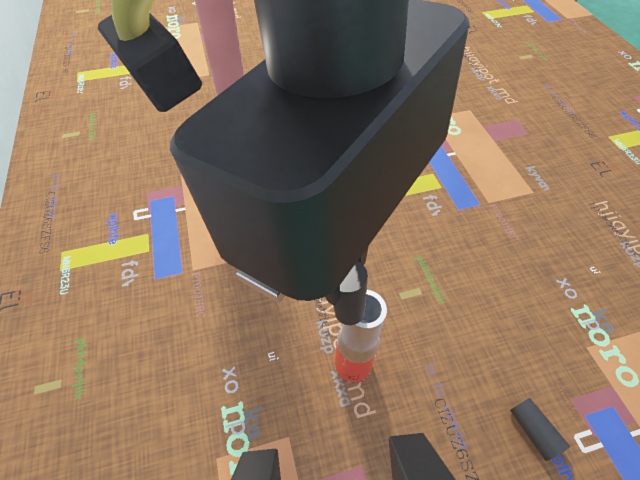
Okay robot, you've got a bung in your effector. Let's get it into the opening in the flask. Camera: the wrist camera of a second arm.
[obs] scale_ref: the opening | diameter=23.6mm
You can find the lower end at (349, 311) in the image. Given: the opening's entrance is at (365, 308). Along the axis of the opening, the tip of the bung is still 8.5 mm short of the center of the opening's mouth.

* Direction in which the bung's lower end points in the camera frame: [0.09, 0.61, 0.79]
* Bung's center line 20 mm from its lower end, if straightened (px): (351, 298)

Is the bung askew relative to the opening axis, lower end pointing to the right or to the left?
Right

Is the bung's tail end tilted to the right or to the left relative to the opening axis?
Left

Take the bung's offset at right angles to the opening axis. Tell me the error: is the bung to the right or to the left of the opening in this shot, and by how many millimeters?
To the left, 10.5 millimeters

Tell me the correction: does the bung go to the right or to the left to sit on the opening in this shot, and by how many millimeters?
To the right, 10.5 millimeters

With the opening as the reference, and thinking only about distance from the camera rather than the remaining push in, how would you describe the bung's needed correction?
Further from the camera

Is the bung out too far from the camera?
No

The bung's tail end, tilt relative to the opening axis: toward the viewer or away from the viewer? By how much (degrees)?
3 degrees away
